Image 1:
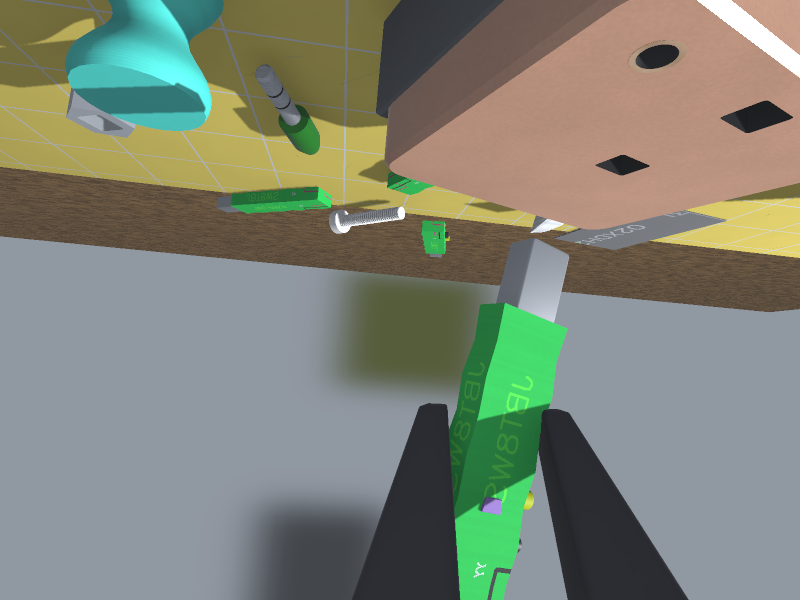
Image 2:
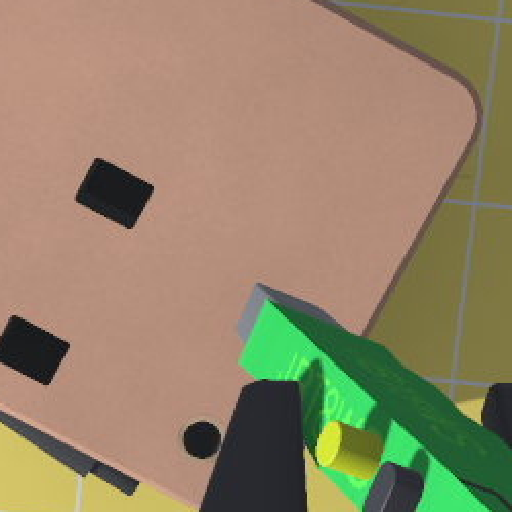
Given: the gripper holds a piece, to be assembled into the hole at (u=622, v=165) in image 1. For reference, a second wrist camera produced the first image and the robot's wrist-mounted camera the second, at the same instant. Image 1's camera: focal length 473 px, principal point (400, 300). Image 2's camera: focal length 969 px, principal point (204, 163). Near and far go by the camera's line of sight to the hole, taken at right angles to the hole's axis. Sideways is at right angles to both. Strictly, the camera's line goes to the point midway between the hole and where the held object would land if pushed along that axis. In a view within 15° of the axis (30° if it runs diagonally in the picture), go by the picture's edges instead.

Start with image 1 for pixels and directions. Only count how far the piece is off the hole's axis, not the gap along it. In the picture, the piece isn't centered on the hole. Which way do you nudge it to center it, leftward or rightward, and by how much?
Rightward, 16.4 mm

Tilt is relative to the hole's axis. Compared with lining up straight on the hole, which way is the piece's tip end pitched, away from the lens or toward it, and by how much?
Away from the lens, 7°

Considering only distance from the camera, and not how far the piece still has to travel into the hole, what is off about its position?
It is too close to the camera

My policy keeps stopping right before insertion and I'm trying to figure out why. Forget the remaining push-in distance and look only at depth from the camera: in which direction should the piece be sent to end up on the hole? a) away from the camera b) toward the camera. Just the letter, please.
a

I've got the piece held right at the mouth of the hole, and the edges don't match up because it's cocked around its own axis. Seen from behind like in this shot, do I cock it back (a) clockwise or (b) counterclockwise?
a

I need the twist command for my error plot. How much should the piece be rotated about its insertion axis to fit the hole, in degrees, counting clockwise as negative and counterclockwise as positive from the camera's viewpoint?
-4°

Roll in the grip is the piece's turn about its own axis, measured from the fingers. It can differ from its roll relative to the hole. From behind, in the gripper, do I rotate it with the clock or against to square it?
against

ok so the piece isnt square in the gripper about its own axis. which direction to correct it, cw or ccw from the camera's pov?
ccw

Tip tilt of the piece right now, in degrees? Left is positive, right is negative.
-10°

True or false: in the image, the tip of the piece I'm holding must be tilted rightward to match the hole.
False

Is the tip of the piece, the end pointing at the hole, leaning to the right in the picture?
Yes
